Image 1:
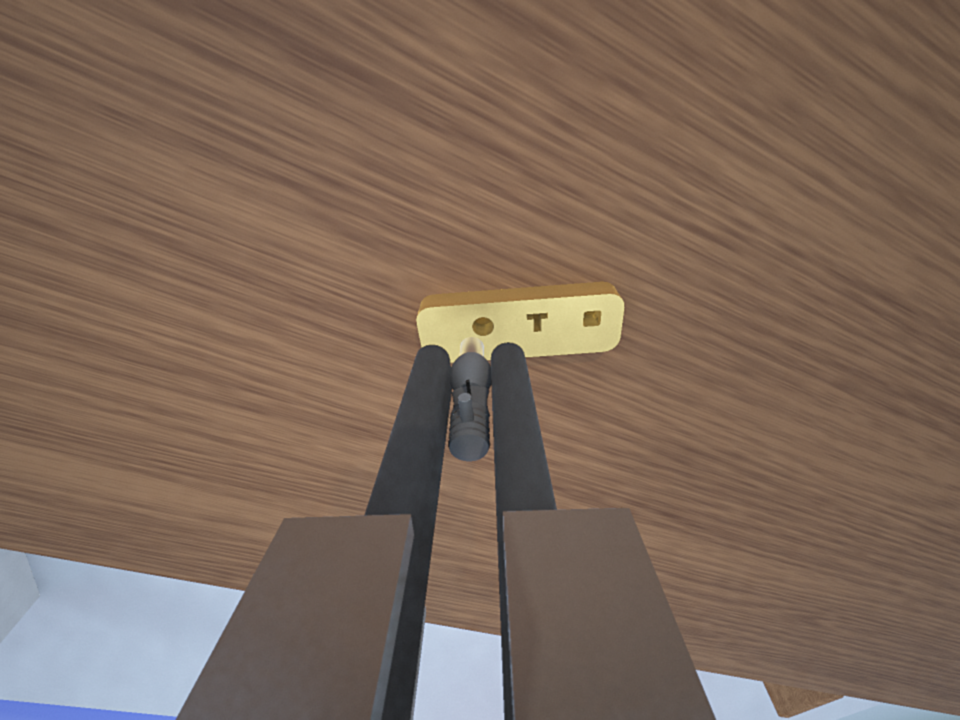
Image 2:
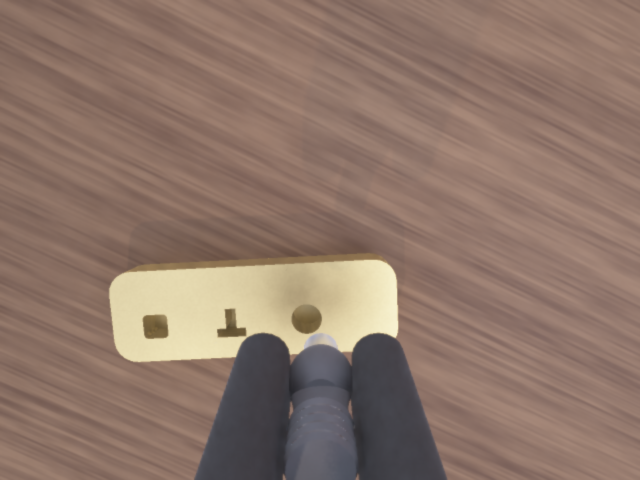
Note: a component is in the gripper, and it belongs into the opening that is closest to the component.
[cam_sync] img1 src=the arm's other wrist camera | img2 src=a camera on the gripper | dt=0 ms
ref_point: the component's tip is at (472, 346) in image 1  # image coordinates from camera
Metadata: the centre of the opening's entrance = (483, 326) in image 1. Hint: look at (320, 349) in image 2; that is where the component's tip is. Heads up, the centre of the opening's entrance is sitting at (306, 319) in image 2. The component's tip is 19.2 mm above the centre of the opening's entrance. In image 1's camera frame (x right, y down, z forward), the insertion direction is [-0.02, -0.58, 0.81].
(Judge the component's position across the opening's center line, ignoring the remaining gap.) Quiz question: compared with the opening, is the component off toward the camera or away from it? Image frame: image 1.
Toward it
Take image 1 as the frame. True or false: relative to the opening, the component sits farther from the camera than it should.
False
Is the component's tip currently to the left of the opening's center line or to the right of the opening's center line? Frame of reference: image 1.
left
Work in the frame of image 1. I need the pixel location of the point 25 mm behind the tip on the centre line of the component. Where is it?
(470, 386)
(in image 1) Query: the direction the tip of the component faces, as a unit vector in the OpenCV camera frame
[-0.02, -0.58, 0.81]
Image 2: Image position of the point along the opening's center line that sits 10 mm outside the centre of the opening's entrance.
(305, 329)
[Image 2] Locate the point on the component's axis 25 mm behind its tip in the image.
(320, 390)
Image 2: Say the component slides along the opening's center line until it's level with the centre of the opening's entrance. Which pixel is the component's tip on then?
(320, 326)
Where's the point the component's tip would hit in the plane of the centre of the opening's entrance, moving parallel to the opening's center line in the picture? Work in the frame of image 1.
(472, 322)
